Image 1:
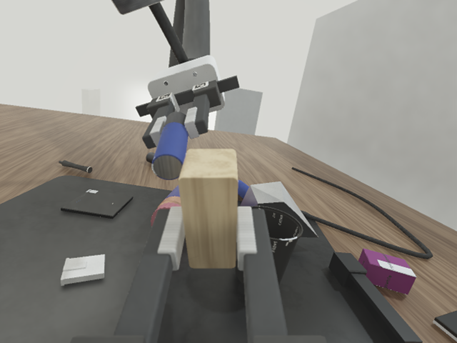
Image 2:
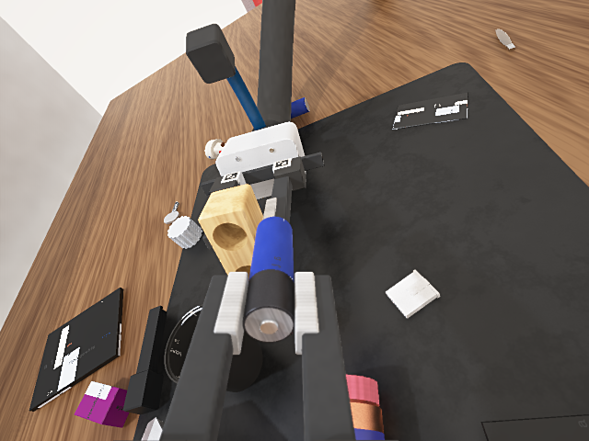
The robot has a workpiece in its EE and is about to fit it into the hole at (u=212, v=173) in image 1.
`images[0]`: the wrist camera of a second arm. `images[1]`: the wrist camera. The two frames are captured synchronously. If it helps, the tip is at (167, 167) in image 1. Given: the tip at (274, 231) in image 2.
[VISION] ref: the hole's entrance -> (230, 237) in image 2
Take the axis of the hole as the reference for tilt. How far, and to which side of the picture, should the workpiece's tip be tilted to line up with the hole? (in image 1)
4.7° to the left
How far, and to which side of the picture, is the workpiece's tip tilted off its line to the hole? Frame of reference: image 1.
4.7° to the right
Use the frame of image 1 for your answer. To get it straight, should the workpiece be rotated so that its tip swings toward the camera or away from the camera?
Toward the camera
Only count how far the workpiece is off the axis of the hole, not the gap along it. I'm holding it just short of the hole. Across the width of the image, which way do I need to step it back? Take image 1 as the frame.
To the right.
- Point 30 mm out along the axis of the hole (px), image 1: (214, 151)
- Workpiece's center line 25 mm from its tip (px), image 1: (172, 148)
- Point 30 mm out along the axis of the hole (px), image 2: (219, 270)
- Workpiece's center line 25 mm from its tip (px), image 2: (273, 257)
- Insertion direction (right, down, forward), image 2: [0.03, -0.56, 0.83]
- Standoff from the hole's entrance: 0.54 cm
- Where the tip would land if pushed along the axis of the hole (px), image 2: (275, 226)
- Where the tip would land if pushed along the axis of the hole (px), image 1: (166, 172)
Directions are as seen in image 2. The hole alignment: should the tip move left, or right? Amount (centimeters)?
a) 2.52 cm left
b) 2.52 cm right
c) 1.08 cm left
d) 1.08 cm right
a
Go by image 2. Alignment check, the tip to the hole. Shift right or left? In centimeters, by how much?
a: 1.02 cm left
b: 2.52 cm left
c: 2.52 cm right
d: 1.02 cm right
b
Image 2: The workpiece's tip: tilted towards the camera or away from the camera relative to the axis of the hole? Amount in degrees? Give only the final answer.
4.7° away
